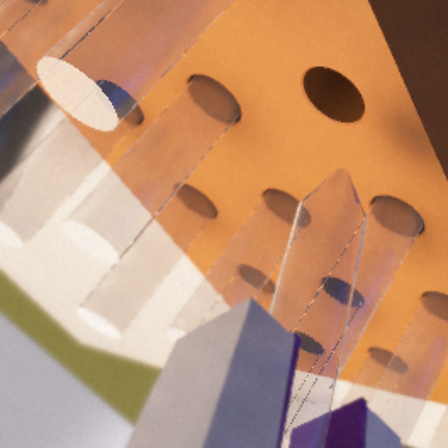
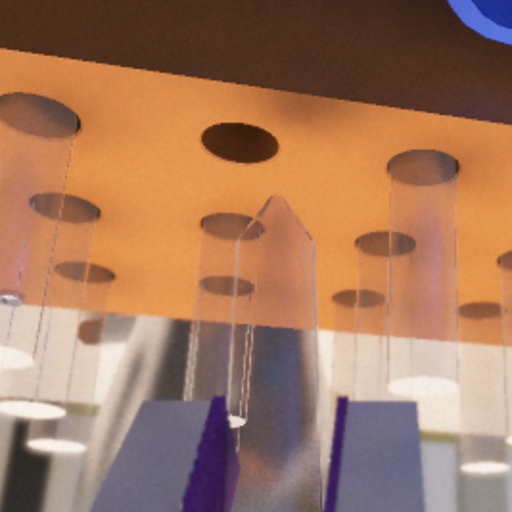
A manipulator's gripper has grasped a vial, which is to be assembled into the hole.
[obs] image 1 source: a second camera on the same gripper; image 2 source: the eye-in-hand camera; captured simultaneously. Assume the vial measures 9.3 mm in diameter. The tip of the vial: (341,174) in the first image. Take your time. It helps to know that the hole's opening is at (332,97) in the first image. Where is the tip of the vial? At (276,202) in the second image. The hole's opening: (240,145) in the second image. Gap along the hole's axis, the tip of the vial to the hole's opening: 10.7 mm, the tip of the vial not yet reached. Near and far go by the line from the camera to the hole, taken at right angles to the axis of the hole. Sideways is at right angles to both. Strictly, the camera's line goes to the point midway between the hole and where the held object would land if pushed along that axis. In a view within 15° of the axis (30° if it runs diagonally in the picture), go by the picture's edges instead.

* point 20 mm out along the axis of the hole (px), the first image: (261,193)
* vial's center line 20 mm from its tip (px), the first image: (316,284)
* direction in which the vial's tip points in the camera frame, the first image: [0.10, -0.76, 0.64]
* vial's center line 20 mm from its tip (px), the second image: (275,324)
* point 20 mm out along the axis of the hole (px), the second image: (227,282)
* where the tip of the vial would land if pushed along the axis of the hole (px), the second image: (282,128)
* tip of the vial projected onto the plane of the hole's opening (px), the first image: (375,124)
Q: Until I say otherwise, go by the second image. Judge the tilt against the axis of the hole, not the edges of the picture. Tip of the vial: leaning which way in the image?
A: Left
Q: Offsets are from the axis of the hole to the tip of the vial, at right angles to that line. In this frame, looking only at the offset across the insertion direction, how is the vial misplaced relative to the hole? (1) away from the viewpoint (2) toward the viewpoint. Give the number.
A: 2
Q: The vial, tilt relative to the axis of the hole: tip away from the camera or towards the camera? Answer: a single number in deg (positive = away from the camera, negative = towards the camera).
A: 20
